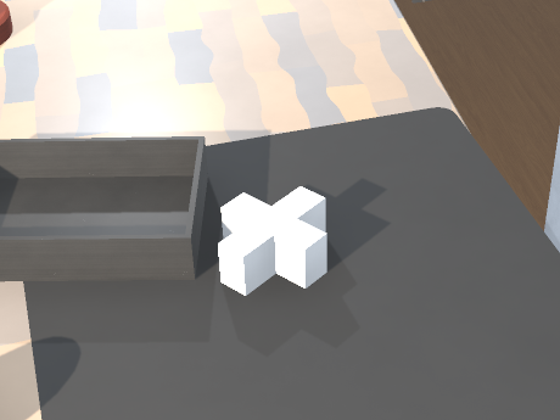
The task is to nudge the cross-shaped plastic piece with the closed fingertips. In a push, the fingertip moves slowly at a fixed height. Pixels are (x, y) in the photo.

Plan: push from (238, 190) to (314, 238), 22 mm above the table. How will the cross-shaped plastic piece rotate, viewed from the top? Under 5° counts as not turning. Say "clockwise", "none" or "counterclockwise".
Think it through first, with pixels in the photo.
In the photo, it goes mostly right.
The center of mass is at (273, 239). Projected to the push's height, it's at (273, 232).
The push's line passes above the center of mass.
Pushing right, above the center of mass, turns it clockwise.
Answer: clockwise
